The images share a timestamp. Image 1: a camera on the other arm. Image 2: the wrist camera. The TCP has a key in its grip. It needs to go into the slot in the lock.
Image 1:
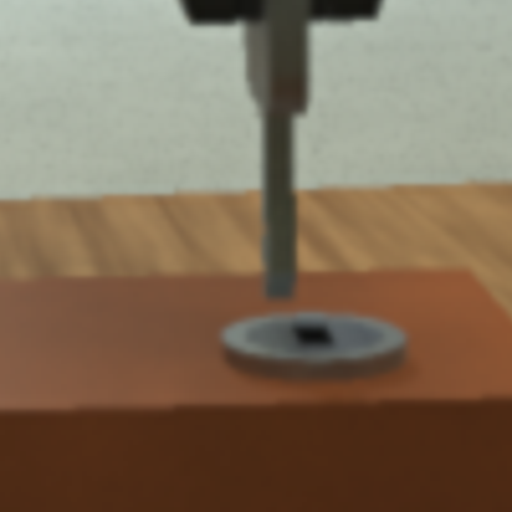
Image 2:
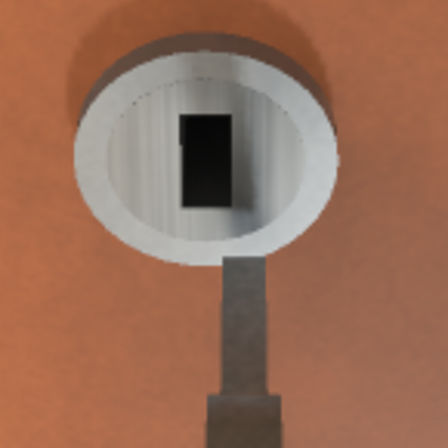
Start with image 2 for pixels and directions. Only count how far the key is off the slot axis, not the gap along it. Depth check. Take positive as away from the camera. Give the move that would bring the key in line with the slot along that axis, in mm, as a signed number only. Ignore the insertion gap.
-6.6
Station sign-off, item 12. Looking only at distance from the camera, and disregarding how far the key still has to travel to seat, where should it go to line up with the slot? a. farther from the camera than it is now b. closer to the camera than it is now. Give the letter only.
b
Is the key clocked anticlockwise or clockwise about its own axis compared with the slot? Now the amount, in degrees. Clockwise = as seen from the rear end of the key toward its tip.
0.0 deg
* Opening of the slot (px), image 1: (313, 335)
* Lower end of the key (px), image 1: (279, 296)
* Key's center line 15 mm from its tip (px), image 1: (276, 141)
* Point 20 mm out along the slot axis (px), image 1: (311, 122)
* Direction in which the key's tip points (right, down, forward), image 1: [0.02, 1.00, 0.06]
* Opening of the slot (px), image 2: (205, 161)
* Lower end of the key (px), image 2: (244, 268)
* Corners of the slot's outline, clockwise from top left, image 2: (179, 114), (231, 114), (231, 208), (181, 208)
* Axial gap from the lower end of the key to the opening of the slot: 2.2 mm
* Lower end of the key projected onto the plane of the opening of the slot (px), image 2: (244, 244)
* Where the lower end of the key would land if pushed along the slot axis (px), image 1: (279, 318)
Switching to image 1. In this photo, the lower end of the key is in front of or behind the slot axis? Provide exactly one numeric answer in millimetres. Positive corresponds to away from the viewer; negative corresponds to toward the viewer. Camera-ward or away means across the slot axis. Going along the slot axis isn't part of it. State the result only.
6.4
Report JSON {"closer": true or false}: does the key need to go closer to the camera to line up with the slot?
{"closer": true}
